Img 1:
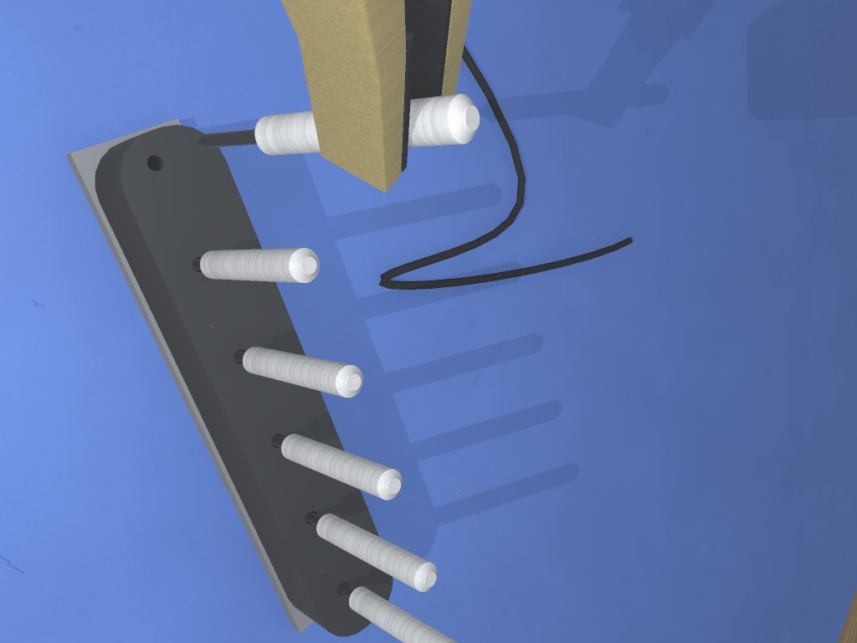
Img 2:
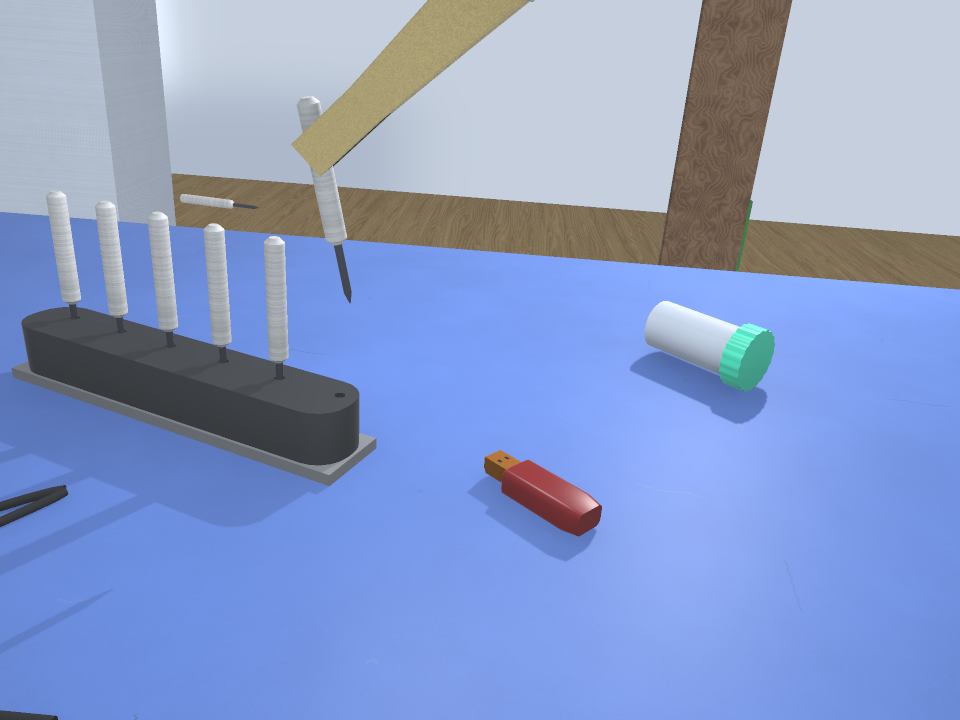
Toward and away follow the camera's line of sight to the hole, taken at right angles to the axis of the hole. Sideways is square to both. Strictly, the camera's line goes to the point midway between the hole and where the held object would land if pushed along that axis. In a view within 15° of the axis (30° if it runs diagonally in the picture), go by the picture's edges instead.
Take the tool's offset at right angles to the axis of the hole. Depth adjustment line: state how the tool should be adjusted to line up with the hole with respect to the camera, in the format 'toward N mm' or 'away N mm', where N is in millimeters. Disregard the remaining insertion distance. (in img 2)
toward 2 mm
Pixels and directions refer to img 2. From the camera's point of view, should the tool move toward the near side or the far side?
Toward the near side.
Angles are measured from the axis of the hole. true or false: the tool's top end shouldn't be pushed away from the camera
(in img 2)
false
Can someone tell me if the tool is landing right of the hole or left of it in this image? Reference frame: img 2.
It's landing right of it.
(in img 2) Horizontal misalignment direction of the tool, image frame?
right
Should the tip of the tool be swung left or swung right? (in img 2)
It should be swung left.
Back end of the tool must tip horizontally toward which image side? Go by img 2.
Right
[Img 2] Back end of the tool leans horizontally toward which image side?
Left
